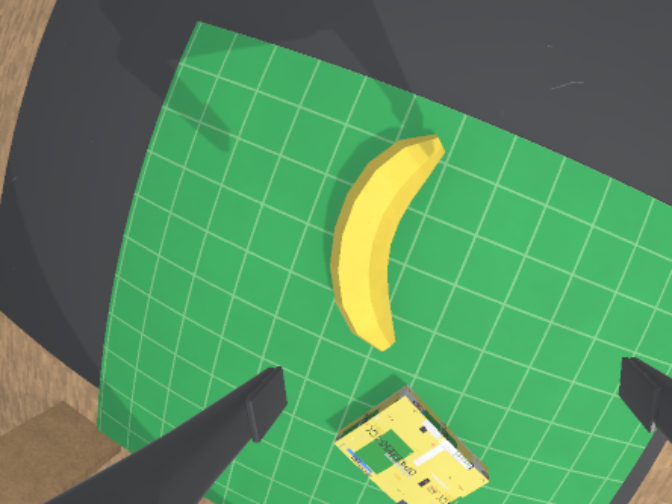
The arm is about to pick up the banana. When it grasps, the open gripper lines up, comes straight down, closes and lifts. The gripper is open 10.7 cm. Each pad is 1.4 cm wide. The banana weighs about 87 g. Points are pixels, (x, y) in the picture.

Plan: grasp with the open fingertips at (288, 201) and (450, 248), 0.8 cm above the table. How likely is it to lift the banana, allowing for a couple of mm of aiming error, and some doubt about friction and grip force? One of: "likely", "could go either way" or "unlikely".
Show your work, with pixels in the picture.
Way in: clear.
The fingers overlap it by 2.3 cm from their tips.
Width at the pads: 3.6 cm
Once gripped, the pads press on it about 5° from head-on.
Weight: about 87 g
Center of mass: (373, 239), 0.6 cm horizontally from the middle of where it's gripped
The pads can hold that.
Answer: likely
